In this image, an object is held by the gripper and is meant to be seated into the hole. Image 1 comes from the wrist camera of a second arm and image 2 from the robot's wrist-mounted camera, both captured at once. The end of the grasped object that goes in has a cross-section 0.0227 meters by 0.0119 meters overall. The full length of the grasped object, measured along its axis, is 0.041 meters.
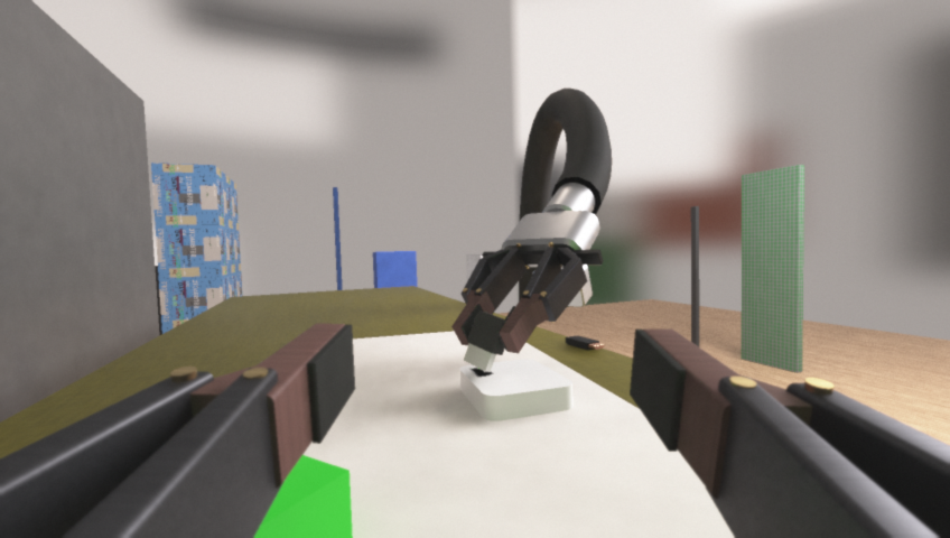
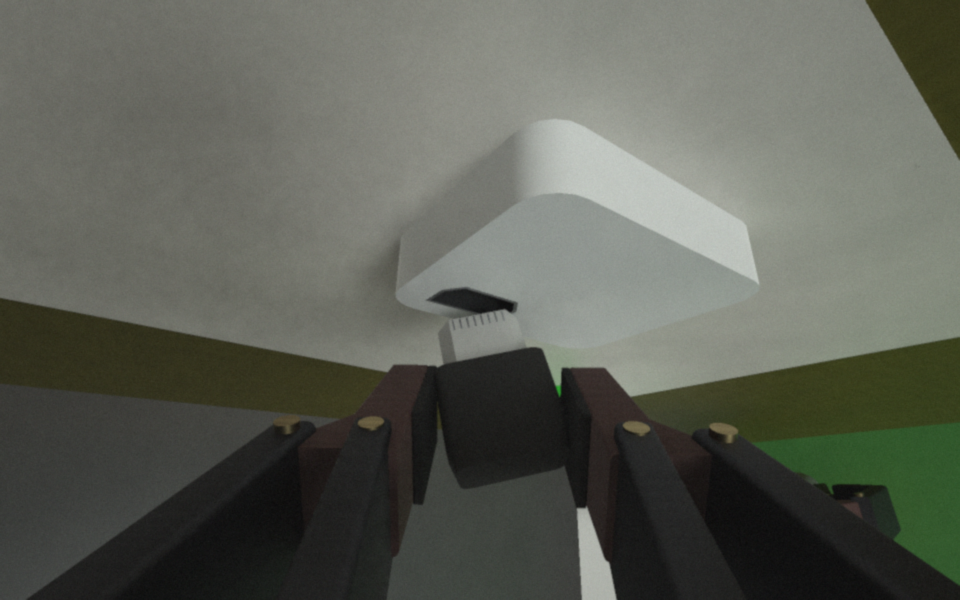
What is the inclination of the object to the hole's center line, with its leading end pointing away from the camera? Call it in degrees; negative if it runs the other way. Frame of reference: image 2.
18
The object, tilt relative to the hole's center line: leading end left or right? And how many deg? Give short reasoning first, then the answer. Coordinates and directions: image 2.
Leading end at (477, 327)
30 mm back along its center line: (502, 422)
If it were straight, that would be at (475, 436)
The difference has a component of 26.0 px right
At about 3.99 px/mm, that's 26.0 / 3.99 = 6.5 mm
Its tail end leans asin(6.5 / 30) = 13° that way, so its leading end points left
So: Left, 13 deg
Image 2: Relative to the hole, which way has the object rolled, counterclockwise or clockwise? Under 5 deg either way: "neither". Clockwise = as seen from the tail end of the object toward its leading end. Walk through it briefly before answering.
Across its leading end, its midline runs from (438, 334) to (516, 319)
Matched to the hole, that would run from (443, 318) to (509, 335)
So it's rolled about 36° counterclockwise
So: Counterclockwise
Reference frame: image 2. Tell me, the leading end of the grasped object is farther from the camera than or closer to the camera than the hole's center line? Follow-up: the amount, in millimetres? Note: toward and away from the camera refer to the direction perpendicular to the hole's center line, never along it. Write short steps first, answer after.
Image 2: leading end at (477, 327), hole at (477, 303)
Image 1: leading end at (478, 366), hole at (481, 371)
Let g be the gap along the axis, d the offset away from image 2's camera, and s the offset to the right in image 2
s ≈ 0.2 mm
In image 2 it looks 6.9 mm out along the axis: 0.92 g + 0.39 d = 6.9
In image 1 it looks 4.1 mm out along the axis: 0.96 g - 0.22 d - 0.18 s = 4.1
Solving: g = 5.4 mm, d = 4.9 mm
So: Farther, 4.9 mm
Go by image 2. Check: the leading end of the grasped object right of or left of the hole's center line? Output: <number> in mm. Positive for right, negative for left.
0.2
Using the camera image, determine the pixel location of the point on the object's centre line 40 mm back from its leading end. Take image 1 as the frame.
(495, 317)
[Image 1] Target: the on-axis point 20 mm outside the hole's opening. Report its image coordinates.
(481, 346)
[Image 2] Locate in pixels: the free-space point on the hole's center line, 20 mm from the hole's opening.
(475, 373)
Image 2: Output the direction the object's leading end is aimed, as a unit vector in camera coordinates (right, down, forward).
[-0.20, -0.74, 0.65]
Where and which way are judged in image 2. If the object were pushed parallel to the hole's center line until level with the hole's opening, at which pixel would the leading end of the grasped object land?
(478, 309)
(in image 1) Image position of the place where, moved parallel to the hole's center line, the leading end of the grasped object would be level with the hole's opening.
(478, 373)
